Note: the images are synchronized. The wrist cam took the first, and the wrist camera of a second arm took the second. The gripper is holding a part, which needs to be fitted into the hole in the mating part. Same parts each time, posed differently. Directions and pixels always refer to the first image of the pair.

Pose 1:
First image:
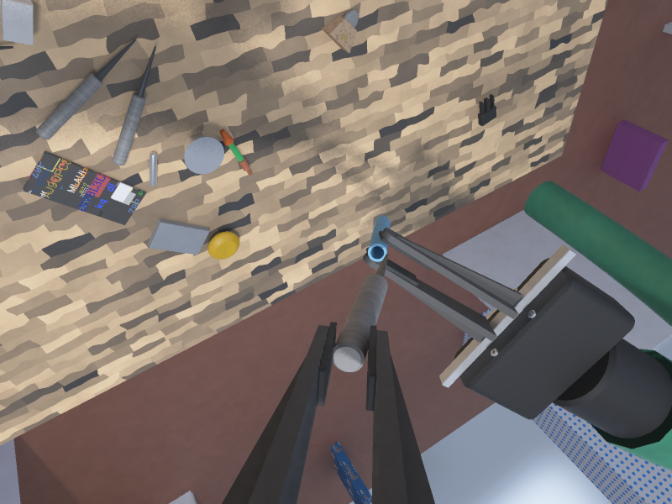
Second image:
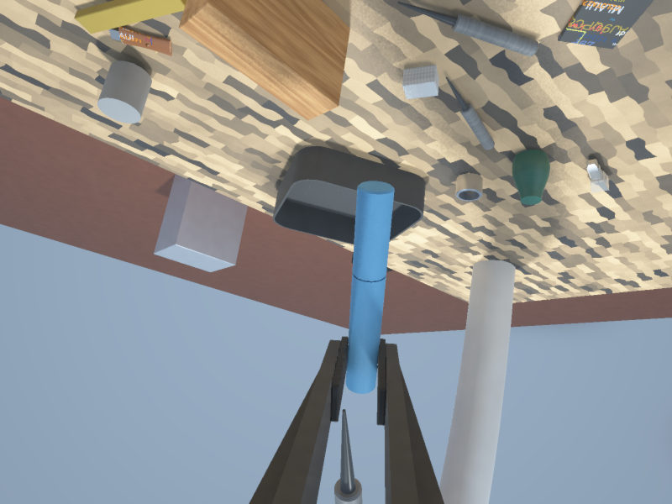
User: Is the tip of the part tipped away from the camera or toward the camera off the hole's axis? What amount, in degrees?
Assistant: 2.3° toward
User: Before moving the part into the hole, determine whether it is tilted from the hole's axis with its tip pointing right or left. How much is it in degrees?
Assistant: 5.0° right
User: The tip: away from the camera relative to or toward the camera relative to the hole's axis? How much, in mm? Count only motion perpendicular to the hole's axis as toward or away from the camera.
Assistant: 2.9 mm toward
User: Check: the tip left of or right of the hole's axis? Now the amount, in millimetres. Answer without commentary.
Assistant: 5.5 mm right
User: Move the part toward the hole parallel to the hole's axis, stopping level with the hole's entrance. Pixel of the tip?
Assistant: [387, 249]

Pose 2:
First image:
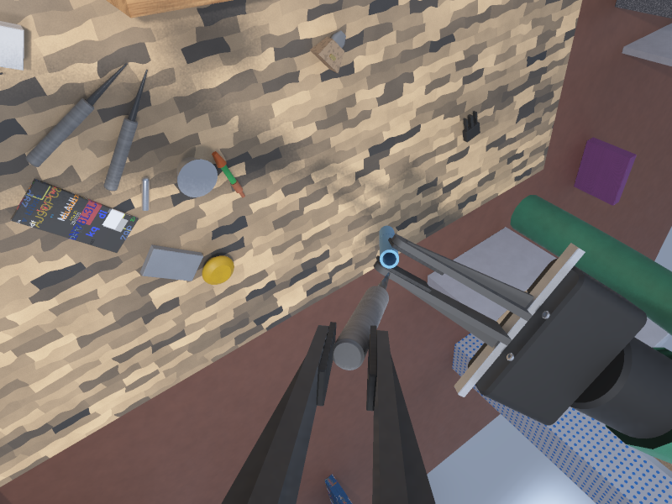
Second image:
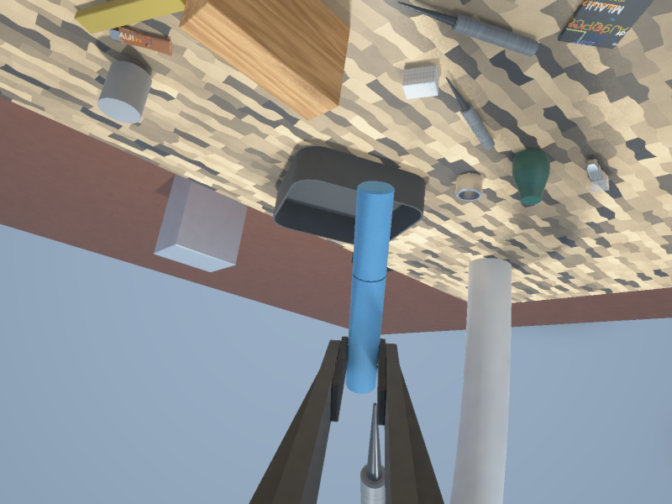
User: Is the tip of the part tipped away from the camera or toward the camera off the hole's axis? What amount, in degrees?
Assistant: 2.4° away
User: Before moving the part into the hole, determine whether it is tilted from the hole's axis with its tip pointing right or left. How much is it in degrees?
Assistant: 8.5° right
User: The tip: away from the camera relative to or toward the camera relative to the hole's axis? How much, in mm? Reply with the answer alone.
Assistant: 6.3 mm away
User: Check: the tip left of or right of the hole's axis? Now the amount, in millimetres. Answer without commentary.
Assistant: 0.9 mm left
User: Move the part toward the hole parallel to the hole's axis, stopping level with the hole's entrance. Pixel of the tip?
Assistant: [388, 270]

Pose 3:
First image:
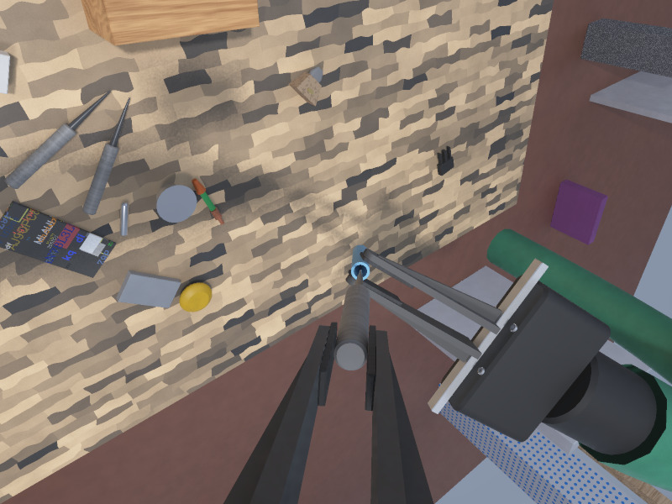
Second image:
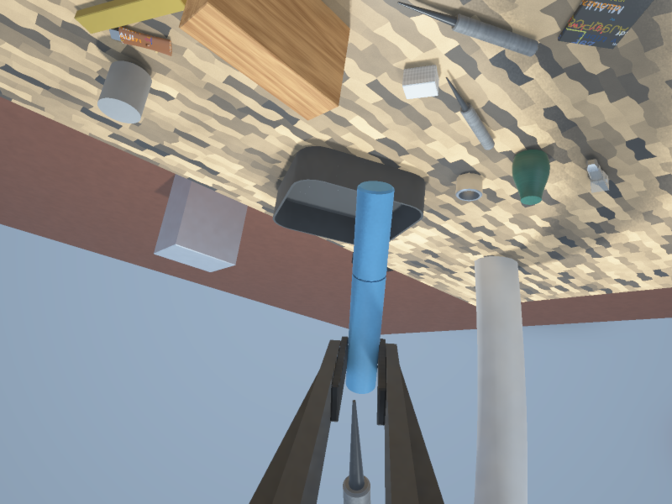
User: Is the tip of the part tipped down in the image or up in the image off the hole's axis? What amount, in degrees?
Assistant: 4.1° up
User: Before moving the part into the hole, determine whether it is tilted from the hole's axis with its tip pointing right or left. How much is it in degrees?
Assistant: 1.9° right
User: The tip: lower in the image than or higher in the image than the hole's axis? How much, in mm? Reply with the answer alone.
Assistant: 2.1 mm higher
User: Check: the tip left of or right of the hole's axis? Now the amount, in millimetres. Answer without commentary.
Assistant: 0.2 mm right
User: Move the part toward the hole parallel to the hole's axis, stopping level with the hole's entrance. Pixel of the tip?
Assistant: [360, 267]

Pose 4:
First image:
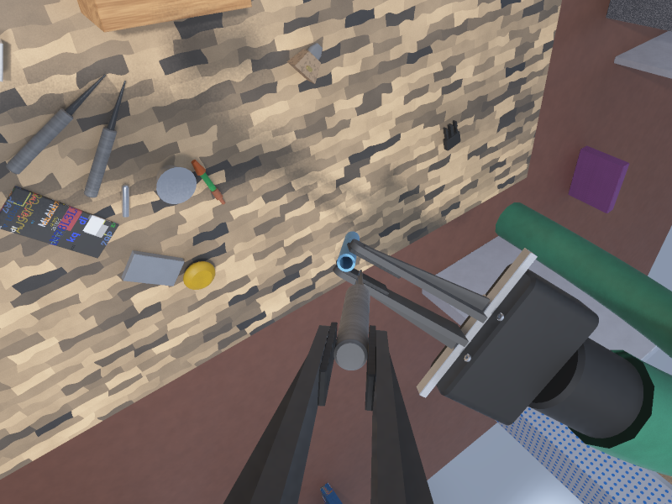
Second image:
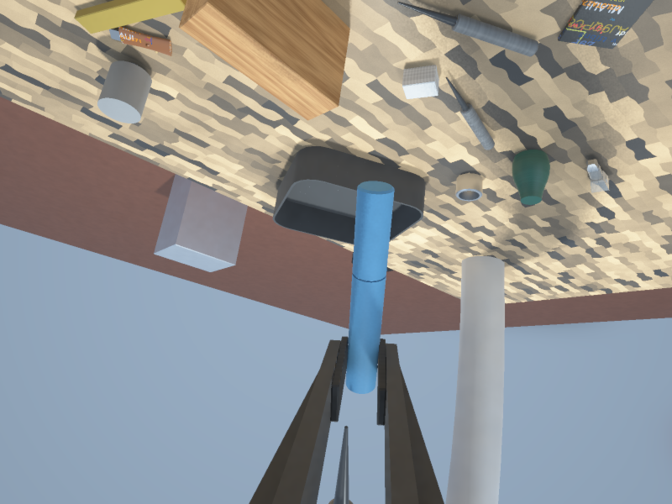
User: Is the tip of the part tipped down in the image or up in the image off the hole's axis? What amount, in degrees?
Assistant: 0.0°
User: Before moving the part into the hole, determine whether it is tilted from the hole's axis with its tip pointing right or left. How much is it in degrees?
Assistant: 0.0°
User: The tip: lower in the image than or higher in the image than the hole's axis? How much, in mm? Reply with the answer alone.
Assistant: 1.0 mm lower
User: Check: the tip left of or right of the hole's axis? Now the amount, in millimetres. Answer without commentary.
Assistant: 8.8 mm right
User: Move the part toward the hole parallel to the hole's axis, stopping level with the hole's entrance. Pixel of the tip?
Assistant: [361, 264]

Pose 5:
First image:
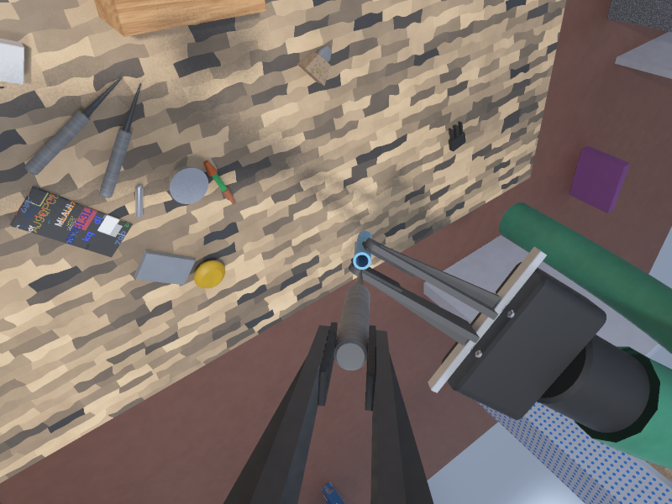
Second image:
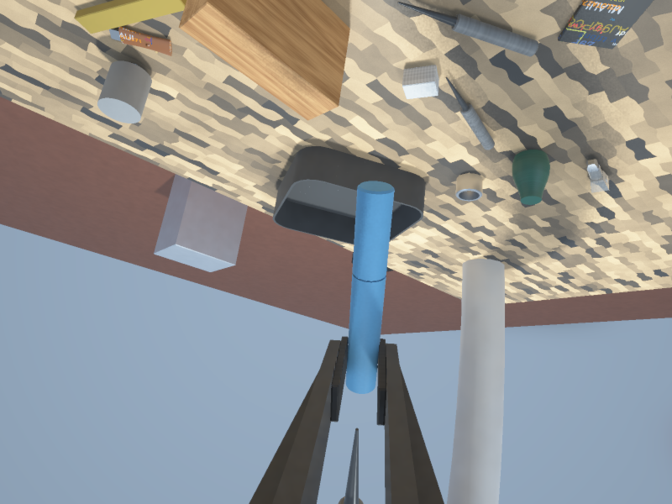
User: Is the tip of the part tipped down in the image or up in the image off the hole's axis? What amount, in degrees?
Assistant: 0.0°
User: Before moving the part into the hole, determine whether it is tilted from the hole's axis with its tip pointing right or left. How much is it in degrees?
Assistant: 0.0°
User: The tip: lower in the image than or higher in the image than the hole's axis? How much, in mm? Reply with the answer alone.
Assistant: 0.0 mm
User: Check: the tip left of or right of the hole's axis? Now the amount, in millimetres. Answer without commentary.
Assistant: 0.0 mm
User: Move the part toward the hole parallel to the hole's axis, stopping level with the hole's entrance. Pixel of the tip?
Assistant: [362, 261]

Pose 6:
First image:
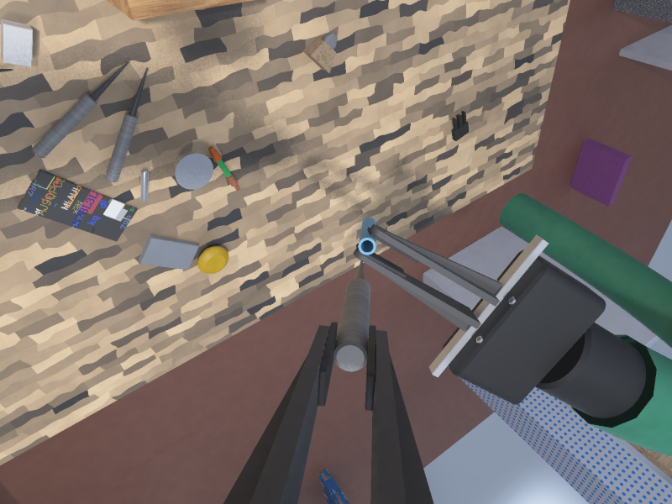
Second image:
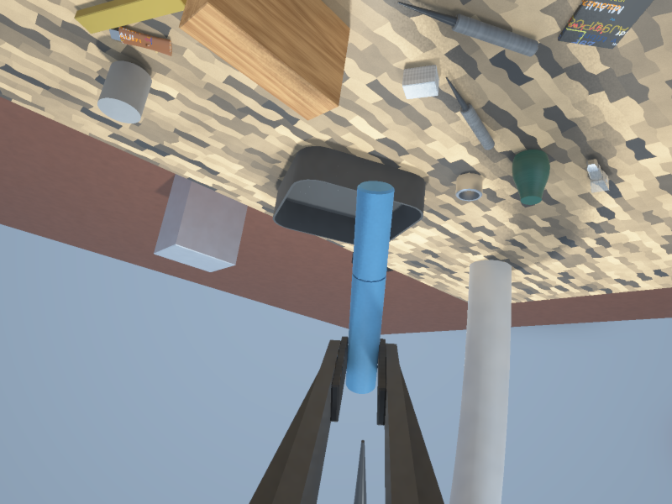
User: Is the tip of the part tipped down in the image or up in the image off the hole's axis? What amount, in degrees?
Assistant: 2.0° up
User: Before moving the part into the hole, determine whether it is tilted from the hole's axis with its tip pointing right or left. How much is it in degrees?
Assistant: 0.2° right
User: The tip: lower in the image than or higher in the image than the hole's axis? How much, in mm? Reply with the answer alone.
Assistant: 1.5 mm lower
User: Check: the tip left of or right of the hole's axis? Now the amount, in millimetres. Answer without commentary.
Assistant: 2.3 mm left
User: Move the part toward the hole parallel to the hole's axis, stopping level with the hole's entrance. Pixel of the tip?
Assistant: [363, 248]
